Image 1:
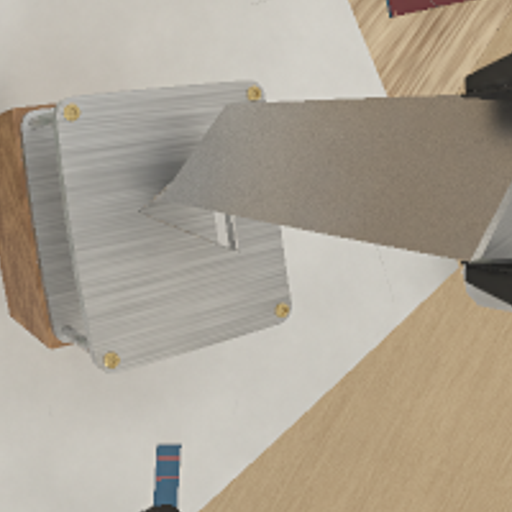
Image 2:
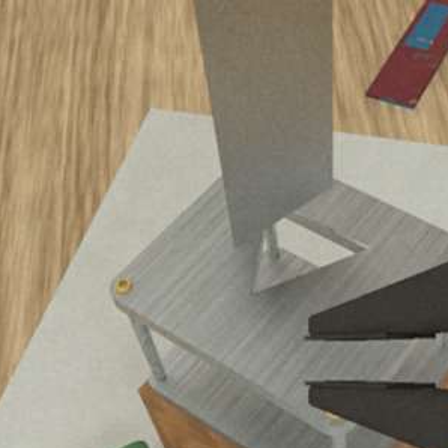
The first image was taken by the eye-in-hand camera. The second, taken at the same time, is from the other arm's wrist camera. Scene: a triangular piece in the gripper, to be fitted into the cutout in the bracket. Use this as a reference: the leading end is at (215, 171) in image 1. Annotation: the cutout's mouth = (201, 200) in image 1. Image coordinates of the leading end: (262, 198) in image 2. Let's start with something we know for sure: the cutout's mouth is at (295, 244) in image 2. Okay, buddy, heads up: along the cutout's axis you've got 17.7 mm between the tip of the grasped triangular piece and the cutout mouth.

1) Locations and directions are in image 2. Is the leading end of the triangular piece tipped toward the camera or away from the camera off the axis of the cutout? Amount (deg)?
away, 3 degrees

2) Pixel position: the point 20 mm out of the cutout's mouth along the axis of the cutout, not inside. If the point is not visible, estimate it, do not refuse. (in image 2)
(291, 203)

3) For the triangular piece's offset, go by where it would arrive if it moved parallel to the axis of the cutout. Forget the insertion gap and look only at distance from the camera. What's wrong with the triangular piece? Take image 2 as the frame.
Too far from the camera.

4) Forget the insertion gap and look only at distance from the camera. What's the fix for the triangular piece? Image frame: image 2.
Move it toward the camera.

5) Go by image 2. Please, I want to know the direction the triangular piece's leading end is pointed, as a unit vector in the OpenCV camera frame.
[0.00, 0.51, 0.86]

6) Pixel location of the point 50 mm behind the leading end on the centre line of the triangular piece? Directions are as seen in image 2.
(249, 75)

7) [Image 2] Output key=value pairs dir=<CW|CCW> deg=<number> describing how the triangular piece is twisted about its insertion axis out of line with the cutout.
dir=CCW deg=15

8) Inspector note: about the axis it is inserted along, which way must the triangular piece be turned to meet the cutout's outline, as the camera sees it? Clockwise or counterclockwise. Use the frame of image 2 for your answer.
clockwise

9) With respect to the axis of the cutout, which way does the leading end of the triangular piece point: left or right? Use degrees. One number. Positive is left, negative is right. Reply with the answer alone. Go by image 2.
2

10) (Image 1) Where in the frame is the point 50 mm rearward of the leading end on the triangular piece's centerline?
(292, 179)

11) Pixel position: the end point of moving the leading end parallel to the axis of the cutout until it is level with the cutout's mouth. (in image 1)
(194, 171)

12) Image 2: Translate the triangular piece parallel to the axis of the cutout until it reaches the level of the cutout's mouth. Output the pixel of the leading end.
(268, 234)
